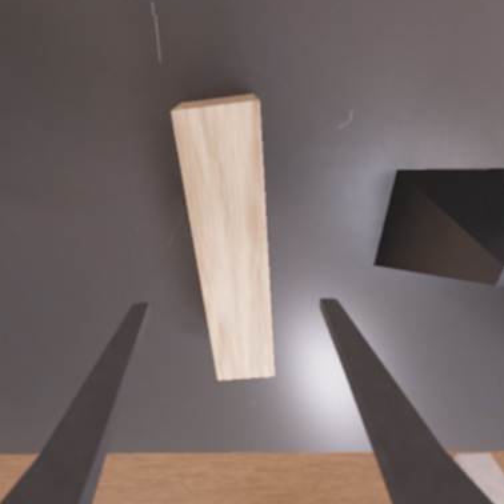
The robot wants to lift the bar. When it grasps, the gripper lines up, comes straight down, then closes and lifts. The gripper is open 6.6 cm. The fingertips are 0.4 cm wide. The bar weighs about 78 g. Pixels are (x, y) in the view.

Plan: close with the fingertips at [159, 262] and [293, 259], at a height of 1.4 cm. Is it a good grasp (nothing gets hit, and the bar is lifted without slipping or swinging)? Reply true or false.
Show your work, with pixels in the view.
Way in: clear.
The fingers overlap it by 1.8 cm from their tips.
Width at the pads: 3.0 cm
Once gripped, the pads press on it head-on.
Weight: about 78 g
Center of mass: [233, 255], 0.4 cm horizontally from the middle of where it's gripped
The pads can hold that.
Answer: true
